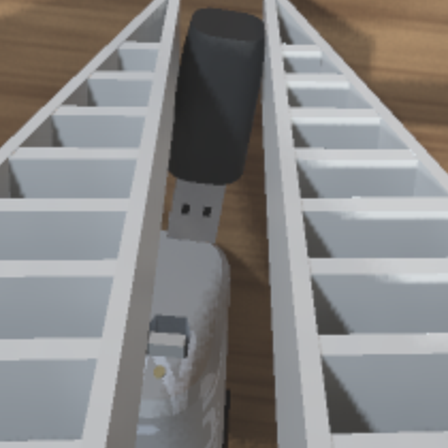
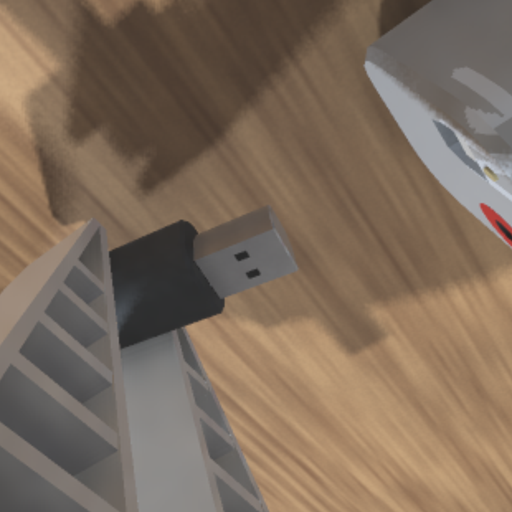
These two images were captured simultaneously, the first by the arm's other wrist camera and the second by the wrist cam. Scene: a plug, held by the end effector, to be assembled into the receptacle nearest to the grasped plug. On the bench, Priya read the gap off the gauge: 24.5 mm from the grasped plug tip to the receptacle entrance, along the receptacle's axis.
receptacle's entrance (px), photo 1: (167, 335)
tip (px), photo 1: (191, 226)
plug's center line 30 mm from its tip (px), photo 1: (222, 60)
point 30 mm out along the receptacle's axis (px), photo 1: (169, 197)
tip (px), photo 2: (282, 233)
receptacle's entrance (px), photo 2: (457, 146)
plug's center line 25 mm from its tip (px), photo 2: (129, 294)
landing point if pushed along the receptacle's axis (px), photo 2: (446, 127)
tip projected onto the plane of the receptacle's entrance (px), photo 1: (188, 337)

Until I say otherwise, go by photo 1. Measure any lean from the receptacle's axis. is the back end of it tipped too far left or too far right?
right

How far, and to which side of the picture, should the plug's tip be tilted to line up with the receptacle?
8° to the right

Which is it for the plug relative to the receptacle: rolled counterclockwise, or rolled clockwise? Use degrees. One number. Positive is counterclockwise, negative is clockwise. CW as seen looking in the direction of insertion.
6

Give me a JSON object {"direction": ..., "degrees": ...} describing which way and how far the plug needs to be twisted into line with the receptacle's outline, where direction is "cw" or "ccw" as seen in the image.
{"direction": "cw", "degrees": 6}

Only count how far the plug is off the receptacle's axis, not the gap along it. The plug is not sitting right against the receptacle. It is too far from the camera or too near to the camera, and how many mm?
Too near to the camera, by 1 mm.

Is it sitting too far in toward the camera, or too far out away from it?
Too far in toward the camera

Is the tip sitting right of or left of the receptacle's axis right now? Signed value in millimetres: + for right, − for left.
4

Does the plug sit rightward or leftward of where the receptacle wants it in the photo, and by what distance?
Rightward, 4 mm

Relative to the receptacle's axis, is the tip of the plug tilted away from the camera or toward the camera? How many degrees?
toward, 7°

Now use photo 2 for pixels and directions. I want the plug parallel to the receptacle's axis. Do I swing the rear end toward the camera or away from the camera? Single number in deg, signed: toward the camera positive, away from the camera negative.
1
